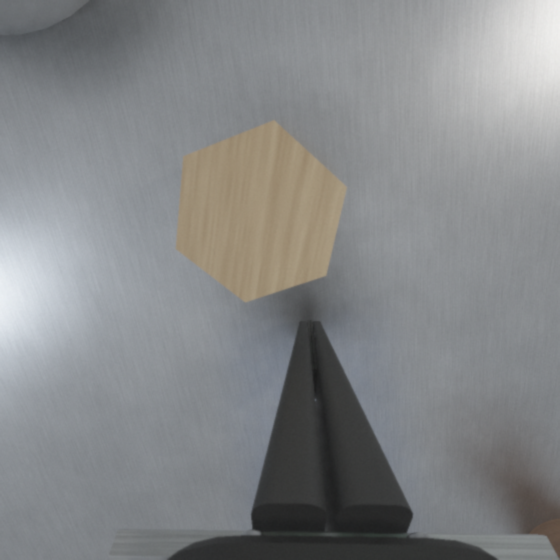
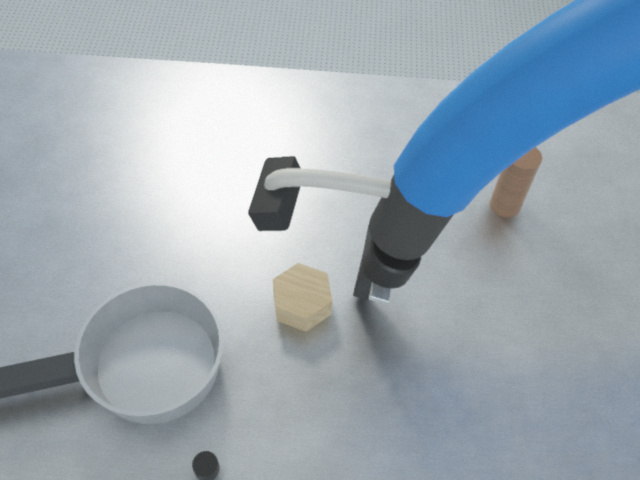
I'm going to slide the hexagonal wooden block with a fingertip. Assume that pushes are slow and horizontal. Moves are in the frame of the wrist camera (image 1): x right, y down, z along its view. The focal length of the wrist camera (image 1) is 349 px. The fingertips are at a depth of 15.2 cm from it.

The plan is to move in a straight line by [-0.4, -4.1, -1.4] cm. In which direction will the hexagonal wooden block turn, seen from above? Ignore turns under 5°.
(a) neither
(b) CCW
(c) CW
b
